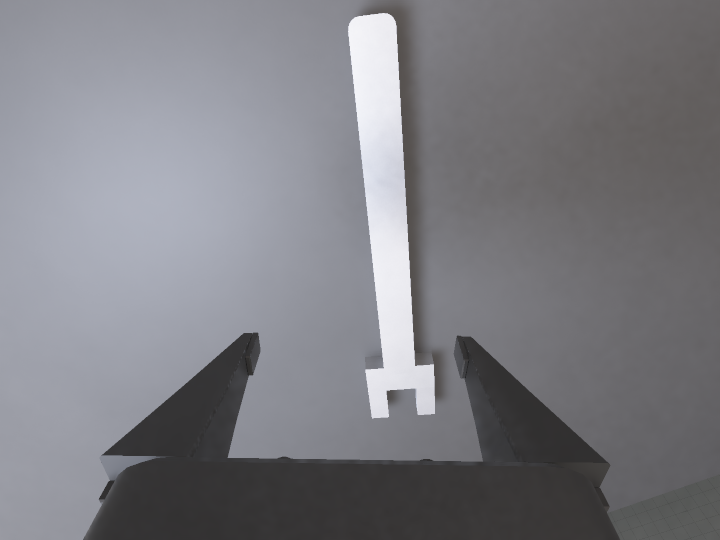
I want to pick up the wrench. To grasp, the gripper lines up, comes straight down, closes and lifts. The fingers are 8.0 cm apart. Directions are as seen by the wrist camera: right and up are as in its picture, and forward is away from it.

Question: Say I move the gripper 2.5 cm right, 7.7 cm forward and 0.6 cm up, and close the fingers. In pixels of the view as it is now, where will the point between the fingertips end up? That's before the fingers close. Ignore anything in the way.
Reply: [401, 309]

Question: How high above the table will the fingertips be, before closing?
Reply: 1.9 cm

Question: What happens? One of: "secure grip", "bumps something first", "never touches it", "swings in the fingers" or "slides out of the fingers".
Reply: never touches it
